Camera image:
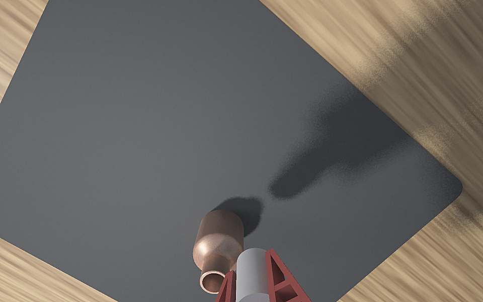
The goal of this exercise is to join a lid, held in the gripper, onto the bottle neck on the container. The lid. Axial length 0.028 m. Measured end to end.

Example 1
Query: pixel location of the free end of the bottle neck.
(214, 282)
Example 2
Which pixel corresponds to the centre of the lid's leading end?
(255, 262)
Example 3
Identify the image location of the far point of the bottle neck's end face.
(214, 294)
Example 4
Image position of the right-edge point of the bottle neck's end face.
(229, 283)
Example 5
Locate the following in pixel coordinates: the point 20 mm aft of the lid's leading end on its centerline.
(257, 294)
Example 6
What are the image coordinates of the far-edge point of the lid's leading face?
(254, 277)
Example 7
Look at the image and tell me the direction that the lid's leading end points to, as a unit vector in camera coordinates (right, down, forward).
[0.00, -0.30, 0.96]
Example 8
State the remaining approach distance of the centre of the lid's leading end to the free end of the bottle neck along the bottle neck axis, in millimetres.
1.5 mm
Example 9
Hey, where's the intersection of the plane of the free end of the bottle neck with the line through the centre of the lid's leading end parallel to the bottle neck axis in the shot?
(255, 260)
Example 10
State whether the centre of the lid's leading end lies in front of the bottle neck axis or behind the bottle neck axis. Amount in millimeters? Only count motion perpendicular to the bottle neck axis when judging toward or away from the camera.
in front, 16.2 mm
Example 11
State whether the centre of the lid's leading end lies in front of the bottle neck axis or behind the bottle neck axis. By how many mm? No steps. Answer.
in front, 16.2 mm
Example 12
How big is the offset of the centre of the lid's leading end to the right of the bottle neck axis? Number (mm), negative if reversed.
21.8
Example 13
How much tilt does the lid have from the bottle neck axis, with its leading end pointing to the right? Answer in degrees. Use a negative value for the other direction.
-0.4
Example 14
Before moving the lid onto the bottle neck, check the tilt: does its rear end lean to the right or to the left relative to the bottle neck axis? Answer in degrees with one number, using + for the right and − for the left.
0.4
